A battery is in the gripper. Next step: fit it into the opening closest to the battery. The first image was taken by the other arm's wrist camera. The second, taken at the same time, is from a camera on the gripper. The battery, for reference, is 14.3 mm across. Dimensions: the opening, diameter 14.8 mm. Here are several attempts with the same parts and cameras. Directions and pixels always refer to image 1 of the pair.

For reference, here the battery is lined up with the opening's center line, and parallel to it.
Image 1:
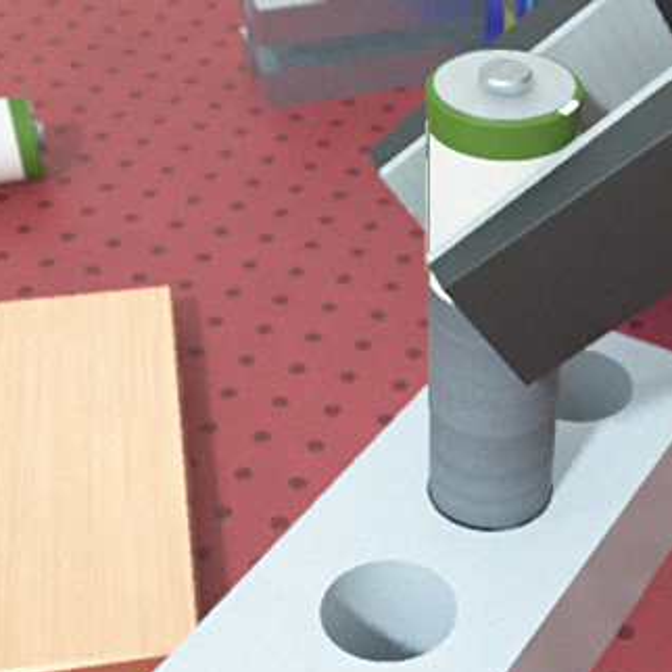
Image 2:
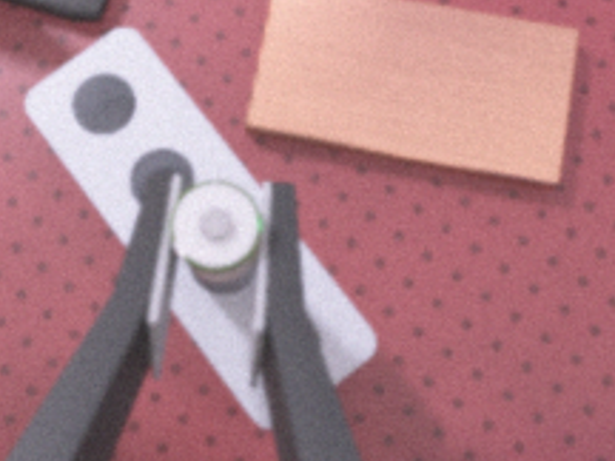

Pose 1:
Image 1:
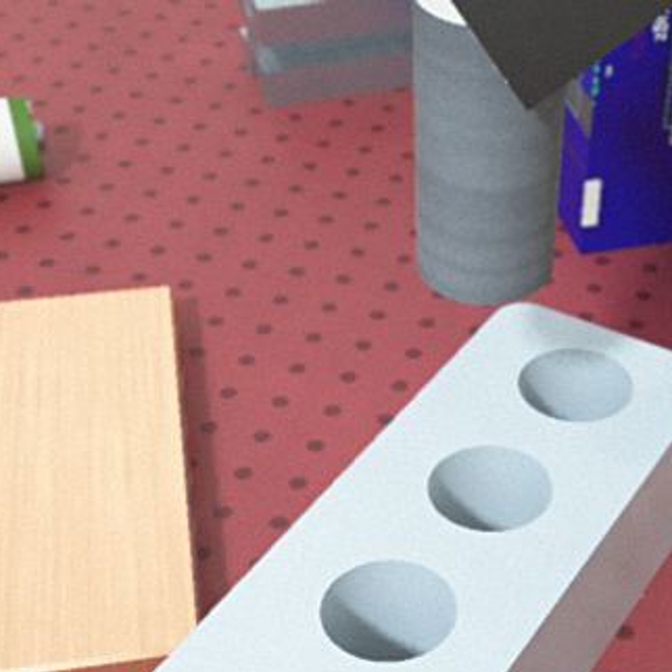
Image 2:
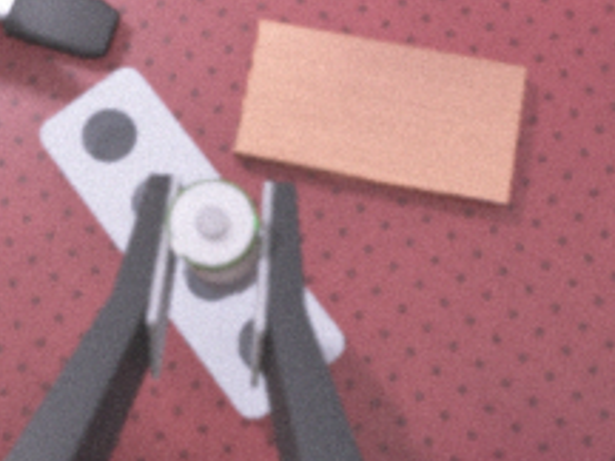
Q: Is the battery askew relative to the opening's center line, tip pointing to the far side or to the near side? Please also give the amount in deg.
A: 2 deg to the far side
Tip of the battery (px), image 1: (484, 265)
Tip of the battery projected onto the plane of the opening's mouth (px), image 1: (479, 461)

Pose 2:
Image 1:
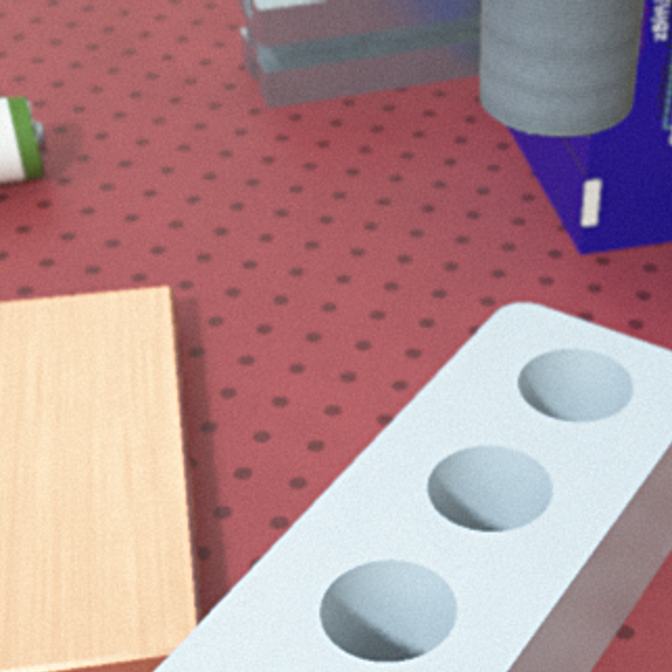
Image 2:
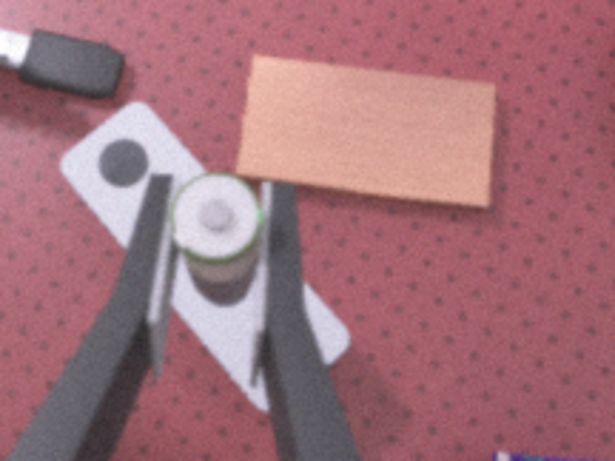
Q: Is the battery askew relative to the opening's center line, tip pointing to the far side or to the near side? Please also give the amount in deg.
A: 0 deg
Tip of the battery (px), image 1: (556, 100)
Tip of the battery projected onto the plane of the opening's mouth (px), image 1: (531, 474)
